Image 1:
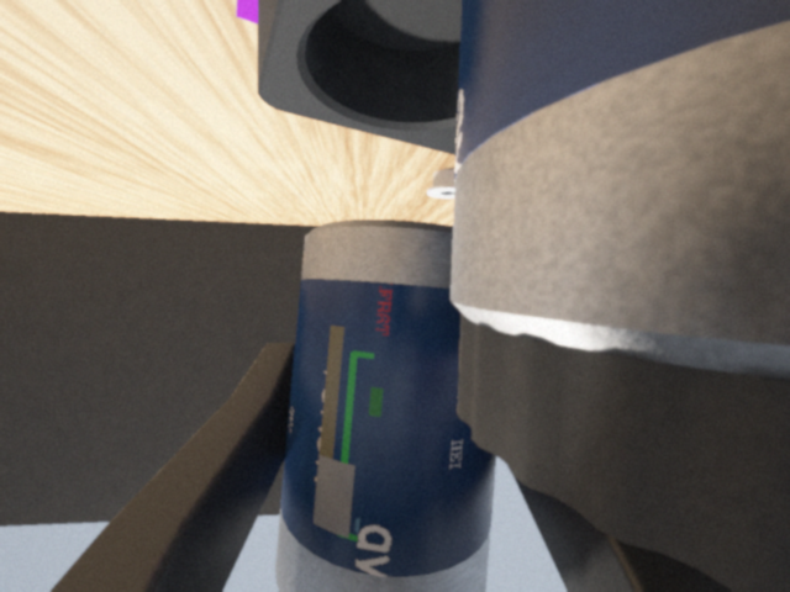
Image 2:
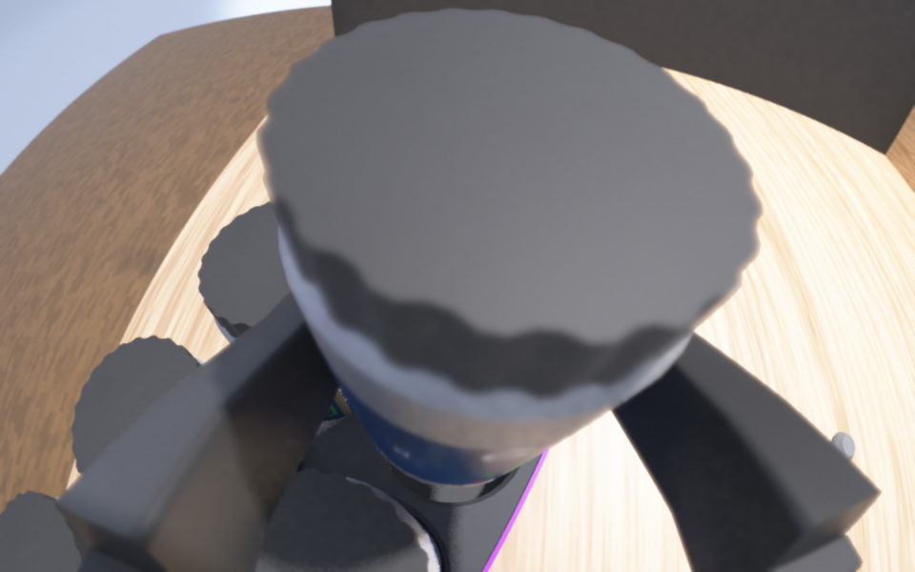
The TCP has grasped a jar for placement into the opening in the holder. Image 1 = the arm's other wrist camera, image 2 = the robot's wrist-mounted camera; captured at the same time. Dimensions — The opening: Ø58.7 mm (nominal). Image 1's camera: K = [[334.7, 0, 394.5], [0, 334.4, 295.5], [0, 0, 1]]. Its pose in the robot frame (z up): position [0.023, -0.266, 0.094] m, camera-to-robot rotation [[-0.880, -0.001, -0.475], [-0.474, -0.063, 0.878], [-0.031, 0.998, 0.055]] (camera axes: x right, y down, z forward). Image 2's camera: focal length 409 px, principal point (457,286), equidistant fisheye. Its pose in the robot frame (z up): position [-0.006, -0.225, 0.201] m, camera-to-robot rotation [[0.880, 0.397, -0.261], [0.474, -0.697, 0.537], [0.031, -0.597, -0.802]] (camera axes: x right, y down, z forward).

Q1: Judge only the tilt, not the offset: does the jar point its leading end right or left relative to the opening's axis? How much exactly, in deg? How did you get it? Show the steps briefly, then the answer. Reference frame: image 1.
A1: Leading end at (408,243)
50 mm back along its center line: (392,422)
If it were straight, that would be at (402,418)
The difference has a component of 9.1 px left
At about 3.55 px/mm, that's 9.1 / 3.55 = 2.6 mm
Its rear end leans asin(2.6 / 50) = 3° that way, so its leading end points right
Answer: Right, 3°

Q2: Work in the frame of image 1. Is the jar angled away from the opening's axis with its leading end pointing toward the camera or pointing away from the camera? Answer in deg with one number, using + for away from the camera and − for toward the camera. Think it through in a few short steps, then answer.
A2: Leading end at (408,243)
50 mm back along its center line: (392,422)
If it were straight, that would be at (402,418)
The difference has a component of 5.8 px toward the camera
At about 1.51 px/mm, that's 5.8 / 1.51 = 3.8 mm
Its rear end leans asin(3.8 / 50) = 4° that way, so its leading end points away from the camera
Answer: 4

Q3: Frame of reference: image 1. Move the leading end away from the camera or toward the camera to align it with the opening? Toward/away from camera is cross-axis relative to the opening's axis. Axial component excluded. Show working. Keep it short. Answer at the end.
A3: Image 1: leading end at (408,243), opening at (413,81)
Image 2: leading end at (454,397), opening at (451,431)
Let g be the gap along the axis, d the offset away from image 1's camera, and s the offset to the right in image 1
s ≈ 0.1 mm
In image 1 it looks 38.1 mm out along the axis: 0.87 g + 0.49 d = 38.1
In image 2 it looks 10.3 mm out along the axis: 0.28 g + 0.96 d - 0.09 s = 10.3
Solving: g = 45.2 mm, d = -2.4 mm
Answer: Away
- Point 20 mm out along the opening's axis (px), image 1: (410,154)
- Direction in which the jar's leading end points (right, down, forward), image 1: [0.08, -1.00, 0.02]
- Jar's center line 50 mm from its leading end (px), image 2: (474,323)
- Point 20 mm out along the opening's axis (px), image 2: (452,415)
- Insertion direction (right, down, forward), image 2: [-0.03, 0.60, 0.80]
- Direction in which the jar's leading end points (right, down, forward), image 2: [-0.08, 0.53, 0.84]
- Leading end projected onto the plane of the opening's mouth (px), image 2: (451,437)
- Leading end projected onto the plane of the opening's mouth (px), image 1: (413,76)
